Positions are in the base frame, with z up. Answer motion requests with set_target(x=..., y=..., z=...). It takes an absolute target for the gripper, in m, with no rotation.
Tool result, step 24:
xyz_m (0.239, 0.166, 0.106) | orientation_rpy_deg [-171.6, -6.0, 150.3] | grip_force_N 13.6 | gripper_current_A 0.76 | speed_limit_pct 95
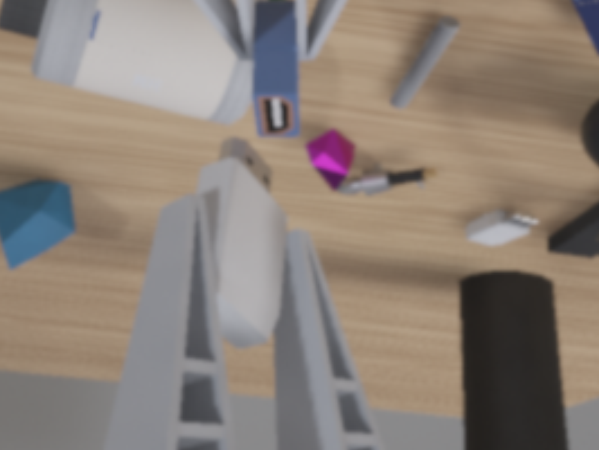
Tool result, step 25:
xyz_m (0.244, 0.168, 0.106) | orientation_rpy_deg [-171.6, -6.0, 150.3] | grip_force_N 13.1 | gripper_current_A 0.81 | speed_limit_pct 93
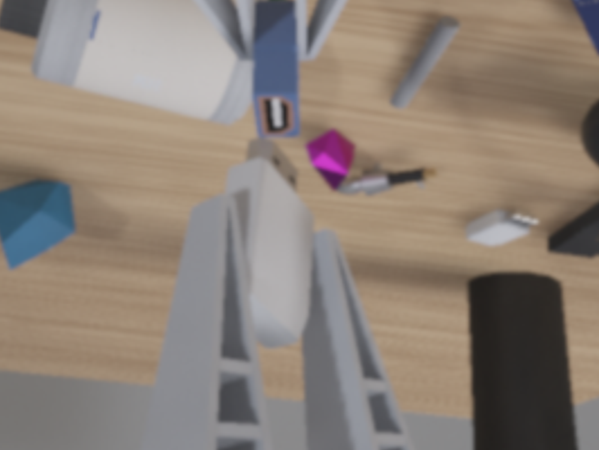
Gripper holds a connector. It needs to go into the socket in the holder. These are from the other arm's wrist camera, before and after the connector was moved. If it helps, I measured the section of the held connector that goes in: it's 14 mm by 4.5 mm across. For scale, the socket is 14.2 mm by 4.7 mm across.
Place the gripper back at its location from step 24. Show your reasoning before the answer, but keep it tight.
Now at (0.244, 0.168, 0.106)
Move by (-0.005, -0.002, 0.000)
x: 0.244 - 0.005 = 0.239
y: 0.168 - 0.002 = 0.166
z: 0.106 + 0.000 = 0.106
=> set_target(x=0.239, y=0.166, z=0.106)
